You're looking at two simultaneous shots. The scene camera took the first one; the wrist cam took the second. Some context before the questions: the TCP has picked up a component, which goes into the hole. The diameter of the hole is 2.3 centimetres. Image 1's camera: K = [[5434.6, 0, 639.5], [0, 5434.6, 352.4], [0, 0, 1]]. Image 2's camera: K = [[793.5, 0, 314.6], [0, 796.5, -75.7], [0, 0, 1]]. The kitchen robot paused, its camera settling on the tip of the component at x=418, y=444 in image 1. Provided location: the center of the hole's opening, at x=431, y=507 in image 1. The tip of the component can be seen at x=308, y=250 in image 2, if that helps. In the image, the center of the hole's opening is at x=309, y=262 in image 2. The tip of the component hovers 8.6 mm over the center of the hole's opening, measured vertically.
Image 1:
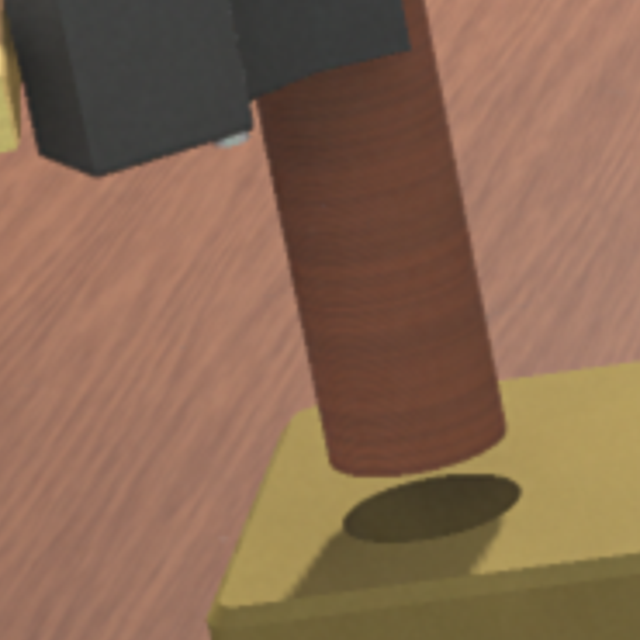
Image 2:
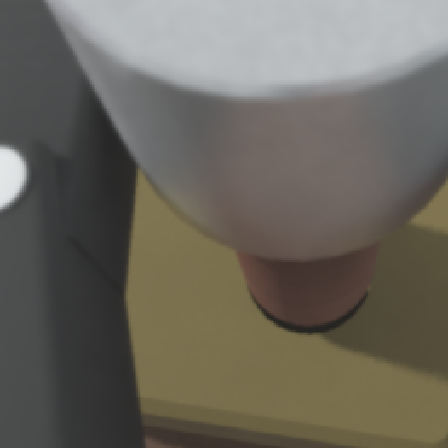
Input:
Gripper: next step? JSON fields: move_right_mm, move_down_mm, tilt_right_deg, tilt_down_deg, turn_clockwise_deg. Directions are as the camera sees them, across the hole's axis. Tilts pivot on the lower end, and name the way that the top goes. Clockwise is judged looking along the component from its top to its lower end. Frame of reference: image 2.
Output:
{"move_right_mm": 0.0, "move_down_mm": -0.1, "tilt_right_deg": 0, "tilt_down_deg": 0, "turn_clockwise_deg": 0}
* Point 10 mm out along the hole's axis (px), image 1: x=417, y=433
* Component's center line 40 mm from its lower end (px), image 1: x=358, y=141
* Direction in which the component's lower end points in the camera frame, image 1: [0.17, 0.94, 0.31]
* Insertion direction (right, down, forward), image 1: [0.17, 0.93, 0.32]
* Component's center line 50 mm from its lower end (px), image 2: x=302, y=142
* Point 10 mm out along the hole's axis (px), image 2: x=308, y=247
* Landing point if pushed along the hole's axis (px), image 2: x=309, y=263
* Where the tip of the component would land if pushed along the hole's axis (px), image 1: x=430, y=507
